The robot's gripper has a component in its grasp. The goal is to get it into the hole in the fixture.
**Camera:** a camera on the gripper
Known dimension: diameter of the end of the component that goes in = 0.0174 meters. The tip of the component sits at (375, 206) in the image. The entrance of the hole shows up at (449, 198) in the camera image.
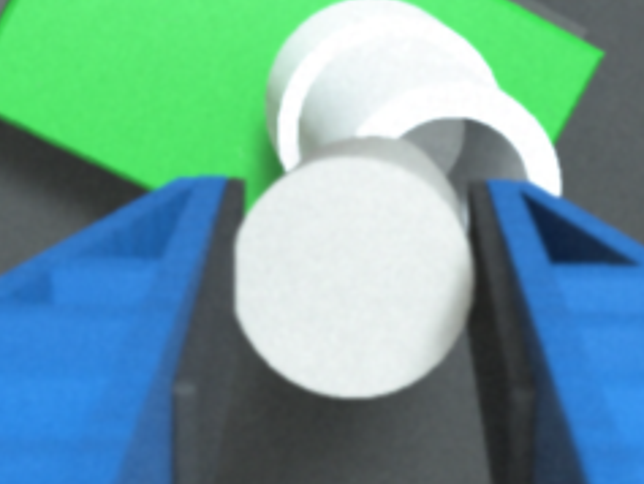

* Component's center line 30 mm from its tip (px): (351, 276)
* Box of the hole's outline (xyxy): [366, 115, 531, 279]
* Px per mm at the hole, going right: 9.3
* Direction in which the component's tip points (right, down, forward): [0.07, -0.05, 1.00]
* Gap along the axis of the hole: 14 mm
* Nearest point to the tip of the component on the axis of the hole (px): (481, 236)
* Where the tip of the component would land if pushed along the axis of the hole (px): (351, 170)
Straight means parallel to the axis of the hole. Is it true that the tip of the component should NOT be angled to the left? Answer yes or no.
no
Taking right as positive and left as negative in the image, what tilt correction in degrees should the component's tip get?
-14°
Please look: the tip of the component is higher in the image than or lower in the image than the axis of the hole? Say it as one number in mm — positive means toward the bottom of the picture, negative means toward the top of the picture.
-3
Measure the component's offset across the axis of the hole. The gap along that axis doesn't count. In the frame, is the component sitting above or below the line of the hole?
Above
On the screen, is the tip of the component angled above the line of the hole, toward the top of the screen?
No
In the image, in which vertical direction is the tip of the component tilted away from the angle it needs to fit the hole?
Down
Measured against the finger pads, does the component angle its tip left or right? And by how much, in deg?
Right, 4°
